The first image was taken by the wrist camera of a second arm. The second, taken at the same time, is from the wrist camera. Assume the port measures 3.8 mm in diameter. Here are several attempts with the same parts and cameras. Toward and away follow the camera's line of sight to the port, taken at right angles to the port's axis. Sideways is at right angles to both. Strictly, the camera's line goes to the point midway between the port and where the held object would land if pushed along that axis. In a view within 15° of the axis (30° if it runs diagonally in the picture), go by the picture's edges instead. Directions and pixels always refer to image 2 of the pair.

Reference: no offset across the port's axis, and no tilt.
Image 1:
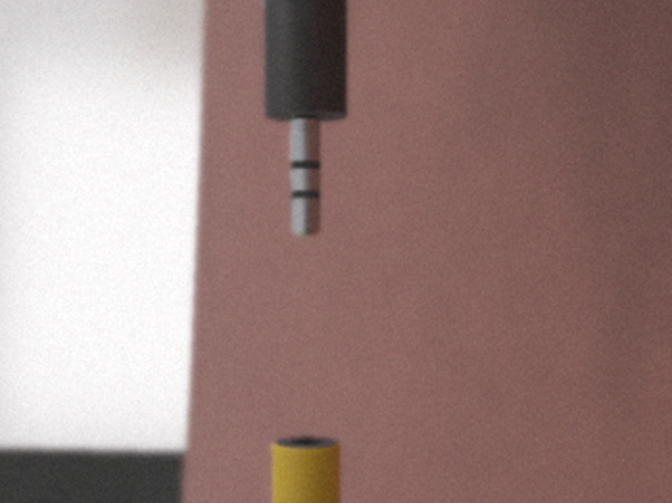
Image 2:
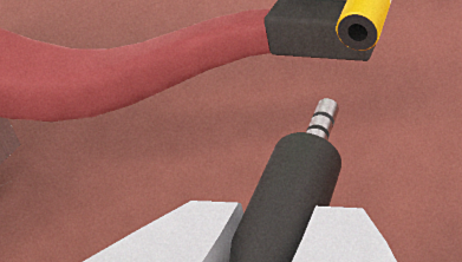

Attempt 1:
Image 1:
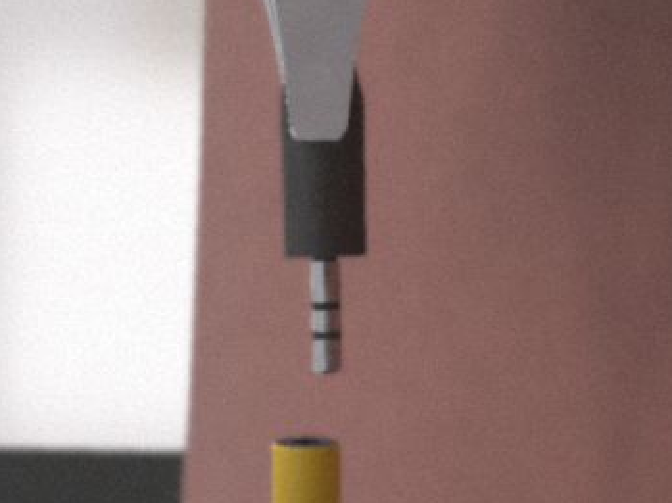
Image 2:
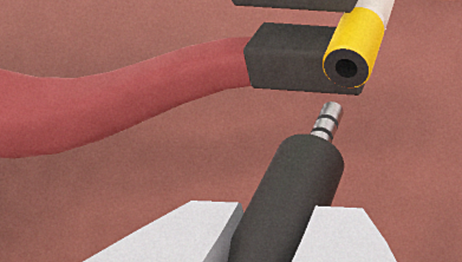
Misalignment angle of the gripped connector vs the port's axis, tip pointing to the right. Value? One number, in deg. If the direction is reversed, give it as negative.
+2
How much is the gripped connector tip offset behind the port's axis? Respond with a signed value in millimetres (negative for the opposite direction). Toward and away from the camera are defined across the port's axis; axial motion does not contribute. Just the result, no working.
+2.6
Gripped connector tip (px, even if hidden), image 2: [333, 109]
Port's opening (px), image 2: [346, 68]
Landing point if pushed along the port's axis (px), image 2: [344, 81]
